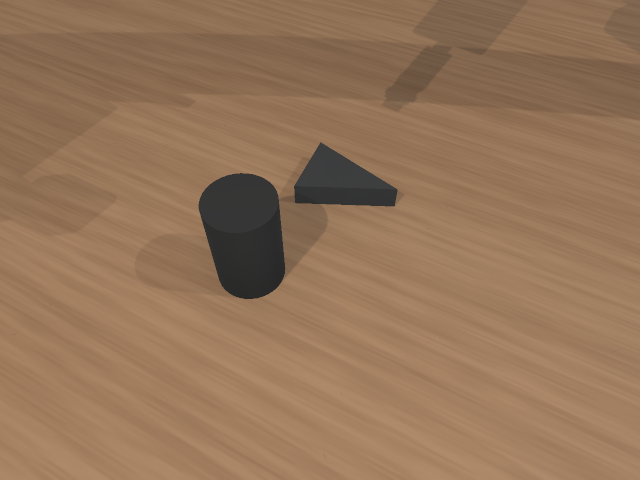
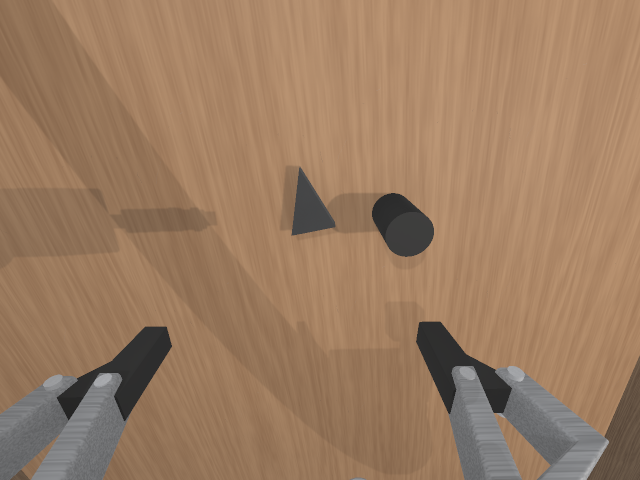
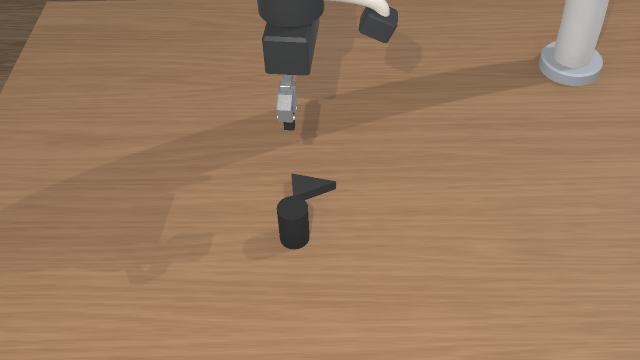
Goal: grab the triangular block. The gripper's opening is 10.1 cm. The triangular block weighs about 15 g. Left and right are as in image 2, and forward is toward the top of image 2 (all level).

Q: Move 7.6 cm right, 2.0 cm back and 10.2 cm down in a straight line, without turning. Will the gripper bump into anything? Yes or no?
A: No
